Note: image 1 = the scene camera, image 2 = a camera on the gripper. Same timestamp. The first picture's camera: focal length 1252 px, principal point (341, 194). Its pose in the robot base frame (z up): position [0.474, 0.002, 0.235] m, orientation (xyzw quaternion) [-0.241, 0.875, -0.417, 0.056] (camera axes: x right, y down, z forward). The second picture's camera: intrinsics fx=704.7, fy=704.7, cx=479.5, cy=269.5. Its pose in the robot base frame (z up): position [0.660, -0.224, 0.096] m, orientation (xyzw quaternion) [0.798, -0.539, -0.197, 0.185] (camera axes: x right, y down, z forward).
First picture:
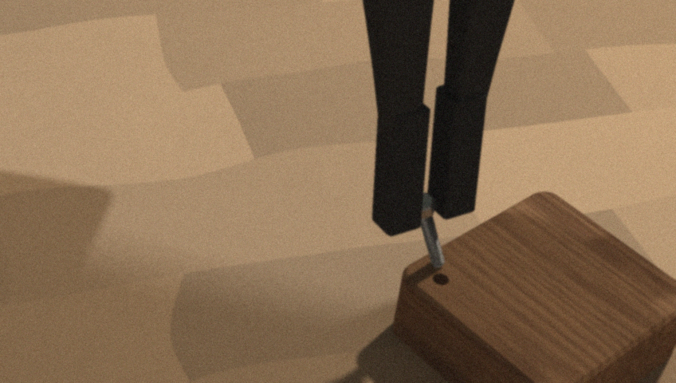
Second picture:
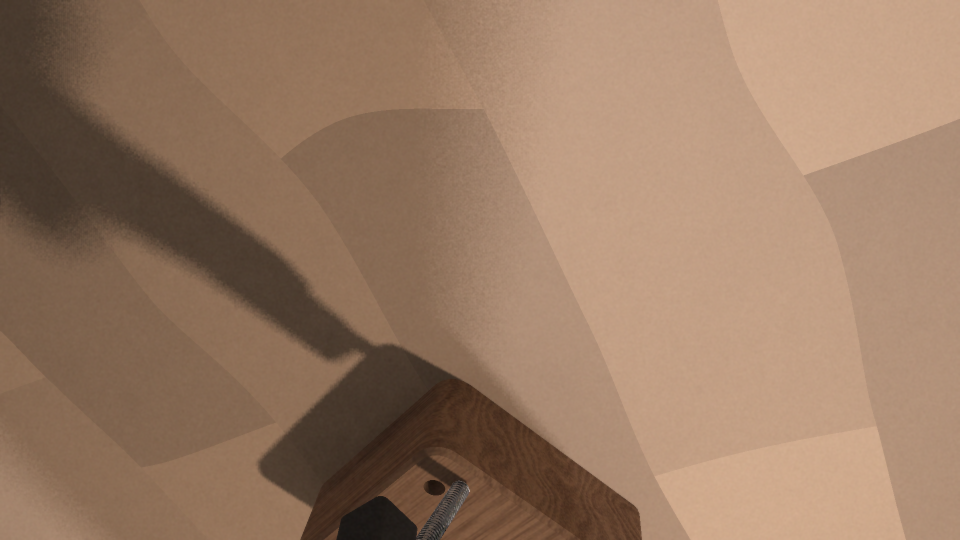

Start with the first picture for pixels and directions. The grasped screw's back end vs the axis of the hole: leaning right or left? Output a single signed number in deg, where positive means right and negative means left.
-16

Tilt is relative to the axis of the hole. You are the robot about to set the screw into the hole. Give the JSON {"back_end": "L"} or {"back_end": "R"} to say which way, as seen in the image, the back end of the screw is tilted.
{"back_end": "L"}

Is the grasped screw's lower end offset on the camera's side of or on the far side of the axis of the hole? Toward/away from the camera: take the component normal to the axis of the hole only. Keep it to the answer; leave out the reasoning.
Far side

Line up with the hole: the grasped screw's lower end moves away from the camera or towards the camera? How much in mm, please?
Towards, 5.7 mm

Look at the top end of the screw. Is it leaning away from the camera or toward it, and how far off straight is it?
Toward the camera, 13 degrees

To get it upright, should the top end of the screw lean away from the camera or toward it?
away
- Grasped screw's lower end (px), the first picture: (437, 262)
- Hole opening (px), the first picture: (440, 279)
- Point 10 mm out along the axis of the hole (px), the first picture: (446, 253)
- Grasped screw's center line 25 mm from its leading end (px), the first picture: (422, 207)
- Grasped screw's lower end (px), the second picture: (460, 488)
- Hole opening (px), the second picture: (434, 487)
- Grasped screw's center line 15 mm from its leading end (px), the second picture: (434, 528)
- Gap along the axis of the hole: 0.8 mm
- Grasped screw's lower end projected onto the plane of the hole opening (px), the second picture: (461, 485)
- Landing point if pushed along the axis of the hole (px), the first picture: (437, 264)

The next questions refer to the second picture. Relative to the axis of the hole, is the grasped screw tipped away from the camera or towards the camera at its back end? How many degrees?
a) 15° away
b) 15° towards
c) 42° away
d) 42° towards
b
